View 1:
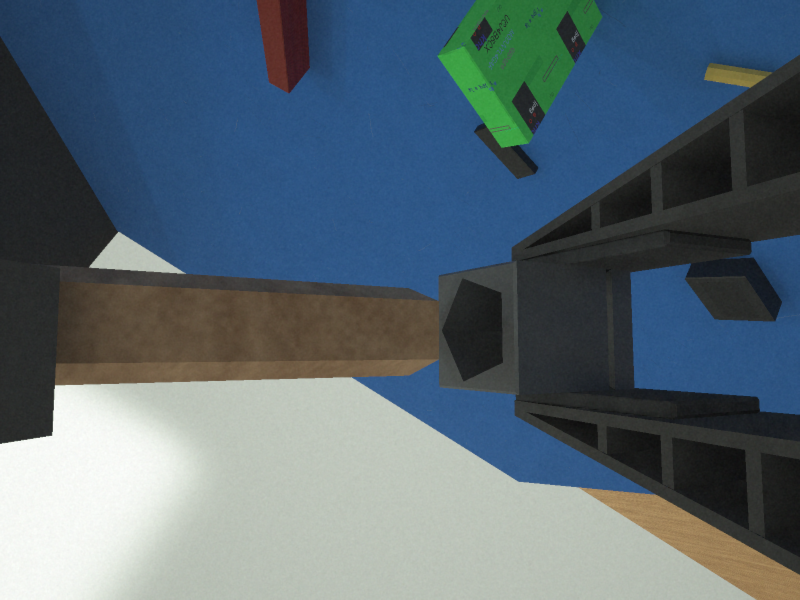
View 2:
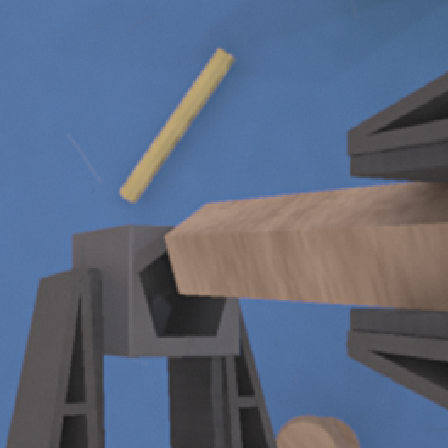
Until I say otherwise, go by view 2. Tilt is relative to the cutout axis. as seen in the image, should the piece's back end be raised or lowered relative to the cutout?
it should be raised.
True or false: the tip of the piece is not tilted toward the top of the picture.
False
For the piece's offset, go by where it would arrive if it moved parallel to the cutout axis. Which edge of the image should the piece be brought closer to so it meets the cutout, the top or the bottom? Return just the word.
bottom
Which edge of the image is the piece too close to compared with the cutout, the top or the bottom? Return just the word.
top
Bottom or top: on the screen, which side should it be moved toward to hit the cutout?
bottom
